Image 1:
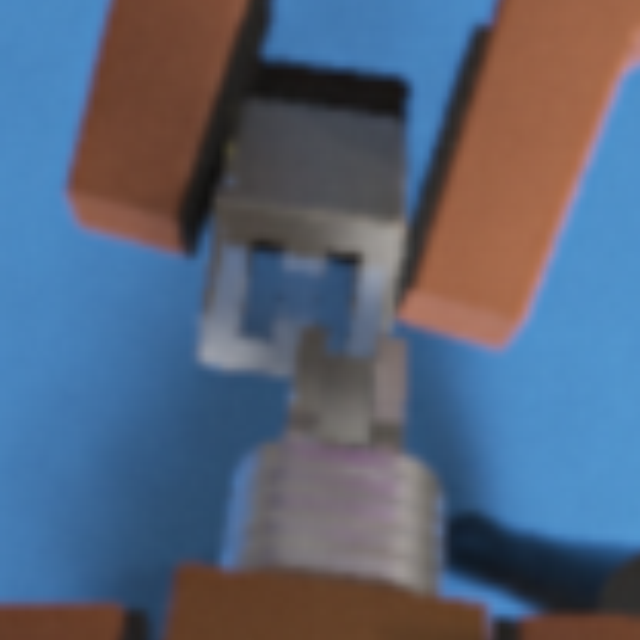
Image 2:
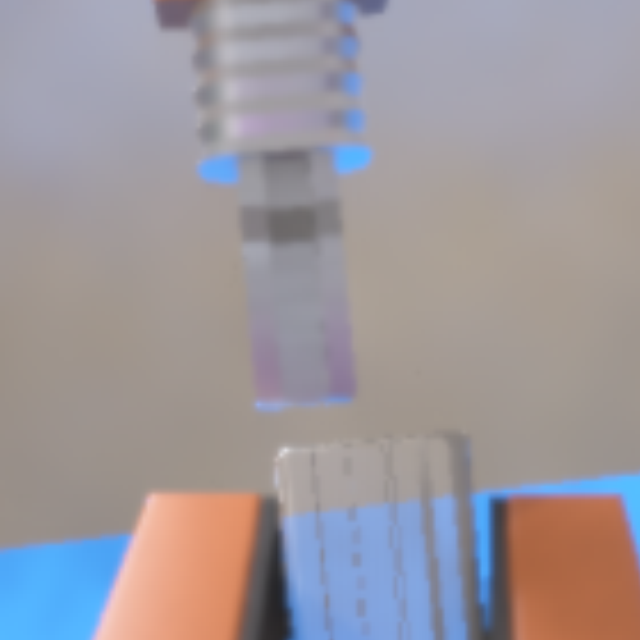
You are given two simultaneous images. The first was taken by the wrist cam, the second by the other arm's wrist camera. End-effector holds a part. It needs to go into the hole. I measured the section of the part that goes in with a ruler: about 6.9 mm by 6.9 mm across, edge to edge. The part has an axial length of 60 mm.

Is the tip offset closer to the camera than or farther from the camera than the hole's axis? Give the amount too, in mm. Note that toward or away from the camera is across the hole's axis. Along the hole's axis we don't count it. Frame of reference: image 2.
farther, 3.5 mm

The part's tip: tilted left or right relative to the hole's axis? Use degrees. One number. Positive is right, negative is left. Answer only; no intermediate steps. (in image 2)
0
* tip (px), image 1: (346, 376)
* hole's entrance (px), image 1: (299, 297)
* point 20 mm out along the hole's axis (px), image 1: (278, 453)
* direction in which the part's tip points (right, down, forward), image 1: [-0.01, -0.62, 0.78]
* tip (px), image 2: (305, 403)
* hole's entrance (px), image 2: (366, 441)
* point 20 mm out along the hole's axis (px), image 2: (340, 155)
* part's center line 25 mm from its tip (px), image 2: (276, 61)
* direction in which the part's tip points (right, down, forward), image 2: [0.09, 0.99, 0.05]
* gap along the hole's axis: 3.2 mm
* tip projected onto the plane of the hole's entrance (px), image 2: (309, 447)
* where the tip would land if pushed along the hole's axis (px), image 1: (348, 353)

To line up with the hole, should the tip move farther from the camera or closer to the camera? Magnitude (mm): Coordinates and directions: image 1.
closer, 3.8 mm

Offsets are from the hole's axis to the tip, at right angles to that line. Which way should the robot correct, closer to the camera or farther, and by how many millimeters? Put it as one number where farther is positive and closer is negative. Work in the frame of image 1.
-3.8 mm
